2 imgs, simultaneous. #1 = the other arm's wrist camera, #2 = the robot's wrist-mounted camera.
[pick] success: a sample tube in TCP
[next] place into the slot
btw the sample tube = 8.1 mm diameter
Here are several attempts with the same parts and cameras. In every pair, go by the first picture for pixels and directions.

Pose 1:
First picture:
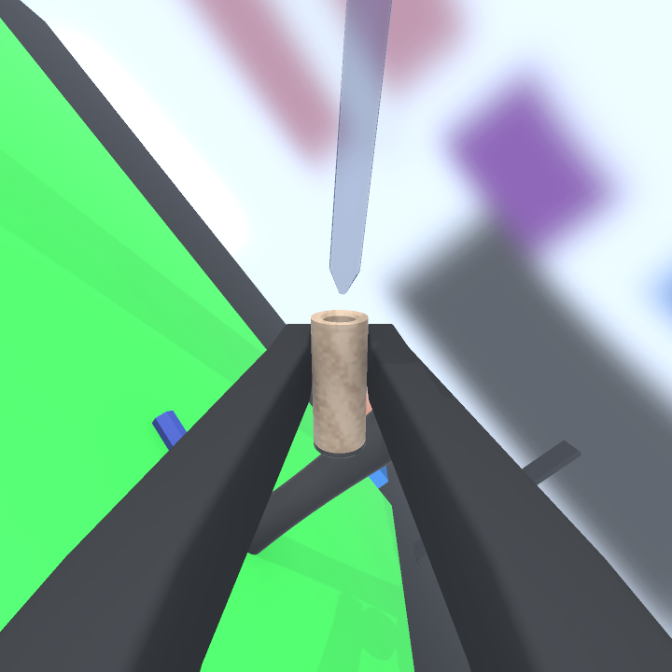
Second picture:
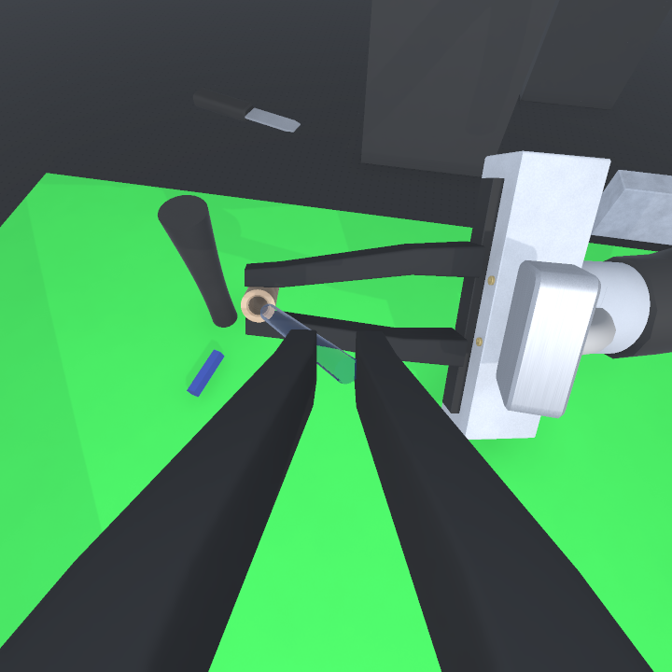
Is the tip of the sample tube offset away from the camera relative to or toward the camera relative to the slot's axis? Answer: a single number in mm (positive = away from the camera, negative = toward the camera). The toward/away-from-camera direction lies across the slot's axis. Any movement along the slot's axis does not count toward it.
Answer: -3.7
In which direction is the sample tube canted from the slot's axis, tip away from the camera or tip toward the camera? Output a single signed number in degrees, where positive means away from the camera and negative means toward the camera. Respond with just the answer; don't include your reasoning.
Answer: 20
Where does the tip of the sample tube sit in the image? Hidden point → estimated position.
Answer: (342, 292)

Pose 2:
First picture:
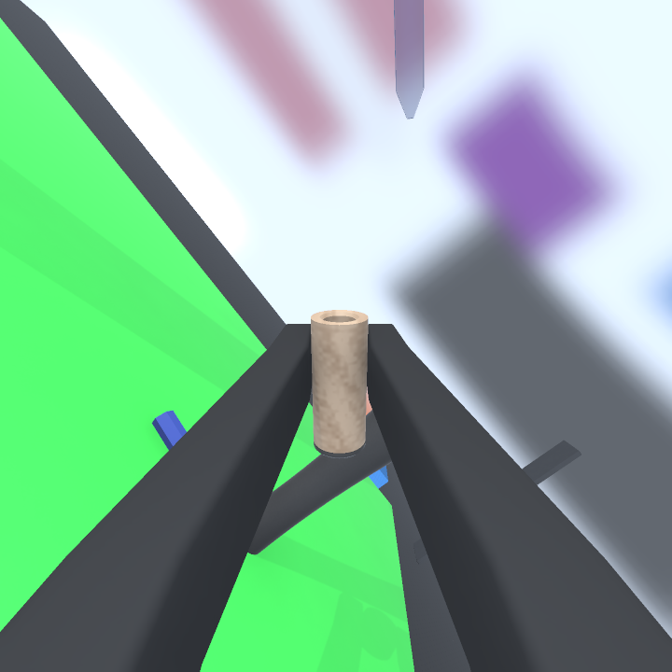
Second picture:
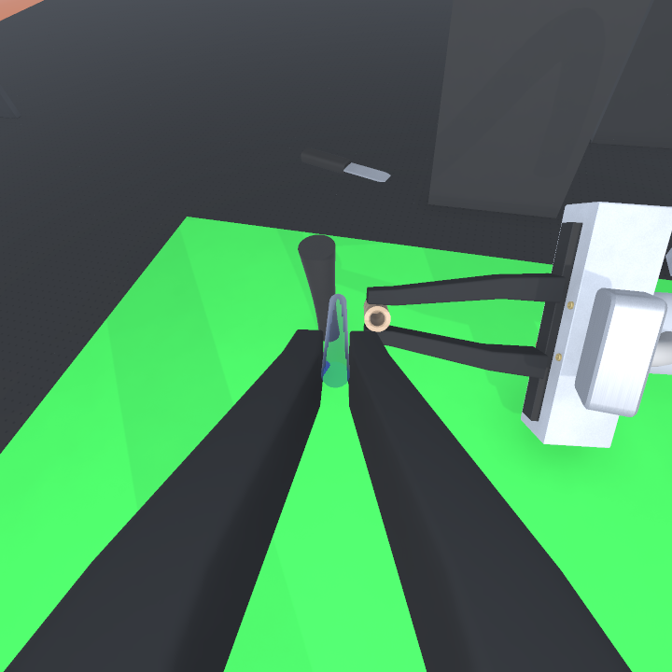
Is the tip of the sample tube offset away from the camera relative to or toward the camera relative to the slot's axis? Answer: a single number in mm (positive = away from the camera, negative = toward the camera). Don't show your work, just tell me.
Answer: 24.9
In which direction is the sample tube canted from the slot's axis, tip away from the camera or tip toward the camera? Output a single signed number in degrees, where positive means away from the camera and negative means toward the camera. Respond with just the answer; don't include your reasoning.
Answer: 3
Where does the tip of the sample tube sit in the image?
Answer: (410, 118)

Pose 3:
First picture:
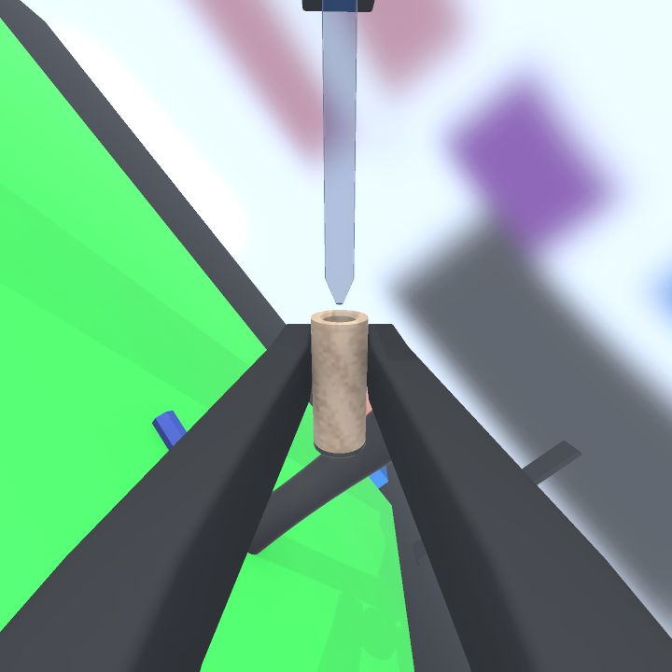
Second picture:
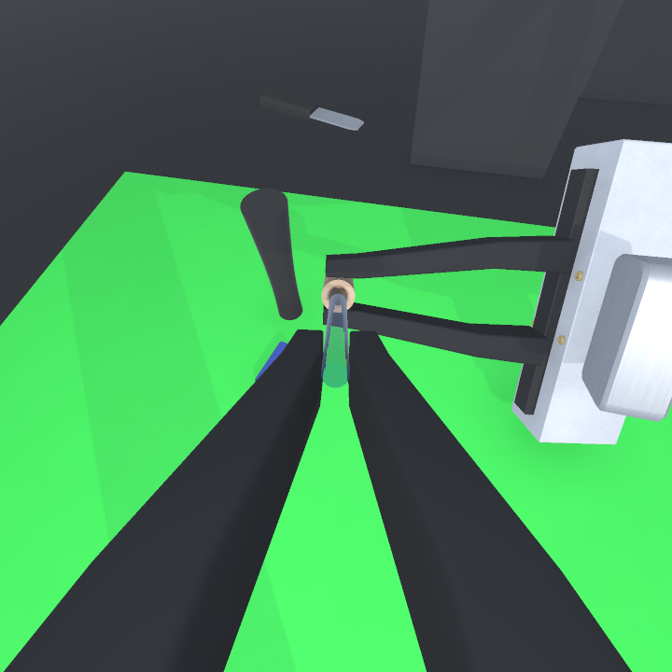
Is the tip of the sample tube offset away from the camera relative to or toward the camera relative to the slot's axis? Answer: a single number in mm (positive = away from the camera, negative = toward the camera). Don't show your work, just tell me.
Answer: 0.0
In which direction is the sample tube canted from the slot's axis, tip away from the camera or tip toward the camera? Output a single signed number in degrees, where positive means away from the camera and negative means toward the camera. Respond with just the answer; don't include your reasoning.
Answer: 0
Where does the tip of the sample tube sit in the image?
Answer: (339, 303)
